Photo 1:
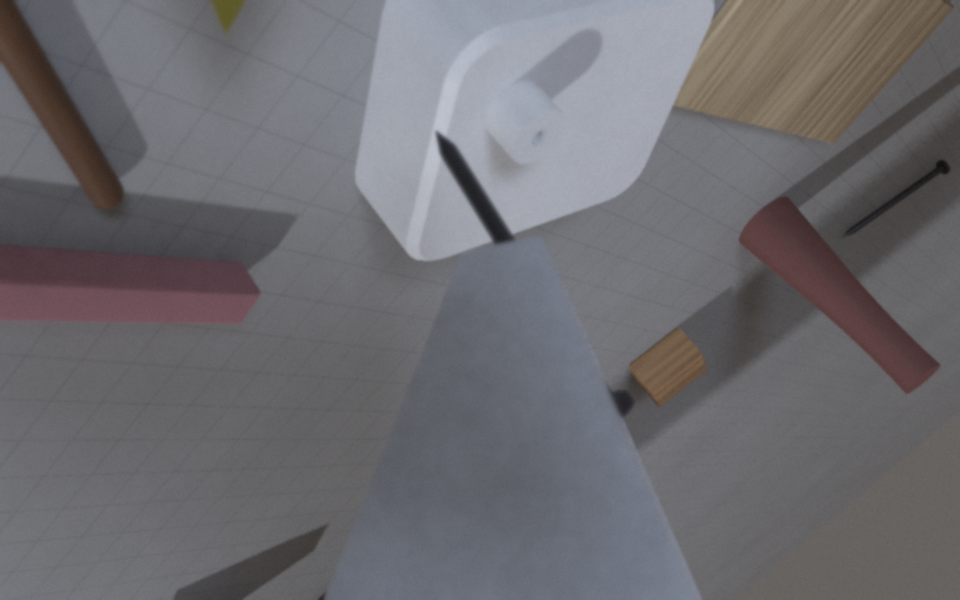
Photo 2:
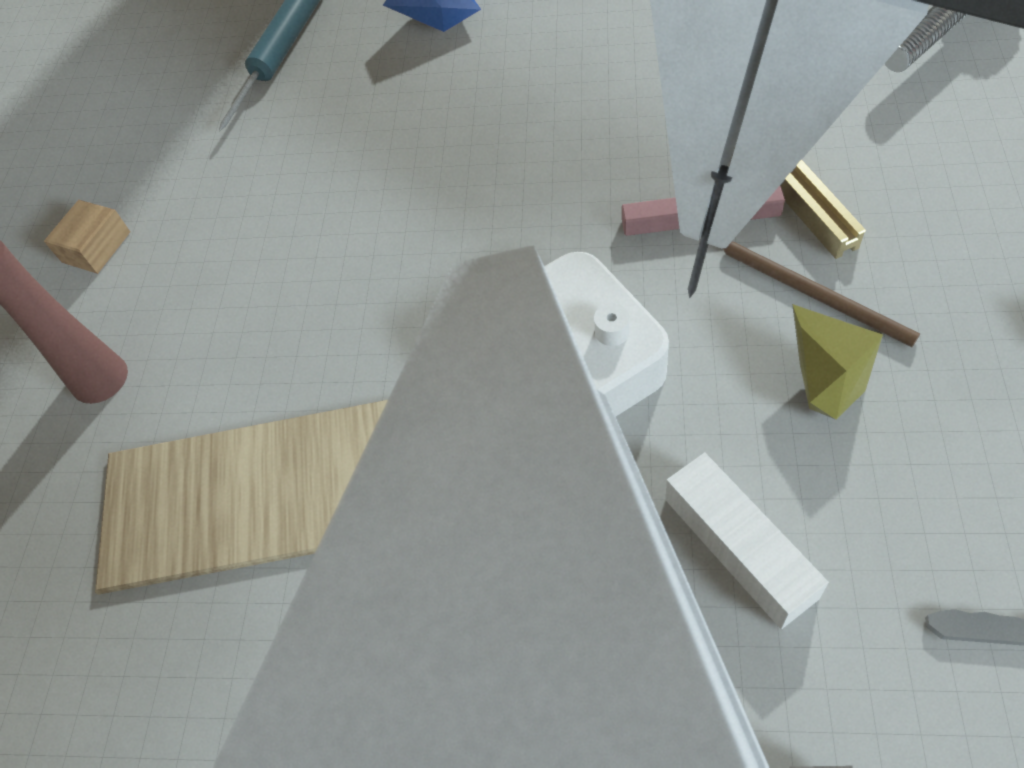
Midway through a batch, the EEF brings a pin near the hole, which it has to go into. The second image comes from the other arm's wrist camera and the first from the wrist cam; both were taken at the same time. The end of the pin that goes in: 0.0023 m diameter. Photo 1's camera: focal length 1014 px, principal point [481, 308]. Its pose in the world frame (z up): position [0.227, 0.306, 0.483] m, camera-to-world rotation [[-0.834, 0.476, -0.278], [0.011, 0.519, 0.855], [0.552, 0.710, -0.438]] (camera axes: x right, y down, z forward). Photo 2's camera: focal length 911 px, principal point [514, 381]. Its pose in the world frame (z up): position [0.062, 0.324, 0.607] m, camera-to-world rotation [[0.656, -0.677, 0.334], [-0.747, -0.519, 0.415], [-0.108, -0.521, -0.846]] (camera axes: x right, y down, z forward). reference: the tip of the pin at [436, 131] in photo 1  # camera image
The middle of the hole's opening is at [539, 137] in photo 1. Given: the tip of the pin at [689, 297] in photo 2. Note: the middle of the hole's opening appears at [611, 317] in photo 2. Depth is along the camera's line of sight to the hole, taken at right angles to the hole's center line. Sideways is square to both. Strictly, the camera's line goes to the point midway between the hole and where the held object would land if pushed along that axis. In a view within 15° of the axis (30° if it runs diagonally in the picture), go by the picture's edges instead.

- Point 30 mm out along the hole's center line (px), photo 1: [679, 291]
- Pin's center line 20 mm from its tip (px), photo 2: [703, 244]
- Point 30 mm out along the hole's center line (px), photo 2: [609, 243]
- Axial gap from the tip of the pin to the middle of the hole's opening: 1 mm
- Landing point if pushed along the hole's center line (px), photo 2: [689, 300]
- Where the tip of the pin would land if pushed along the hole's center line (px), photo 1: [431, 126]
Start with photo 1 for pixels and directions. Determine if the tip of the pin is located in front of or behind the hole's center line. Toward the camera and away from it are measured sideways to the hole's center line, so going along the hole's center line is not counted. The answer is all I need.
In front
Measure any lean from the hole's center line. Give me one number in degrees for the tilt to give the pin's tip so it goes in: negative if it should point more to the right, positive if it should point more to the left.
+6°
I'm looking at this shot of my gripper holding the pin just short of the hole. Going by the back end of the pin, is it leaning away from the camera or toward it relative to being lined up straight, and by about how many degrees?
Toward the camera, 6°
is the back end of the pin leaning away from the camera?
no
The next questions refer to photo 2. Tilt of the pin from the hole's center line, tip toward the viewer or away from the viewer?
Toward
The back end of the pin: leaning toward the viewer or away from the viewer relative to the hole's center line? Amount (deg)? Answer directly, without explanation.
Away, 5°
